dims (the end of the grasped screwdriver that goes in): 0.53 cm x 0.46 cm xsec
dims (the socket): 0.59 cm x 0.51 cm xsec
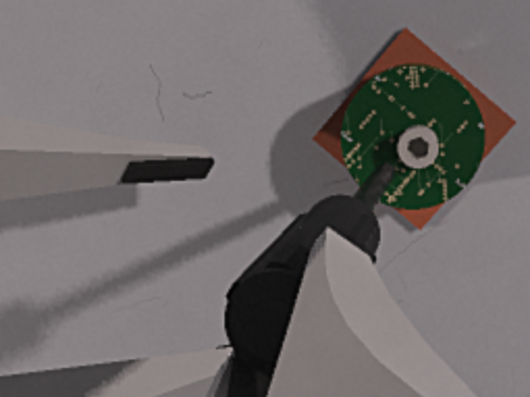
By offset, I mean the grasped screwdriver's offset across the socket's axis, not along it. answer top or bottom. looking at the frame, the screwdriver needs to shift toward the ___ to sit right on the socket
top
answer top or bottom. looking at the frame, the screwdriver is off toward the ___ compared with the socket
bottom
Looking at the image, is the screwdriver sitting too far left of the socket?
Yes
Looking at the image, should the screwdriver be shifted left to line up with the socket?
No
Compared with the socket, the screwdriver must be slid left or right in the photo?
Right
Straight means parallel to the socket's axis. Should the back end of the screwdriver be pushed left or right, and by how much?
Right, 4.8°
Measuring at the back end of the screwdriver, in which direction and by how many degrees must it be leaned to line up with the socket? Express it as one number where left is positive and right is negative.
-4.8°
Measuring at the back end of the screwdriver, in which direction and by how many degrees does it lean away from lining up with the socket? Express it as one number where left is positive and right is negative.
+4.8°
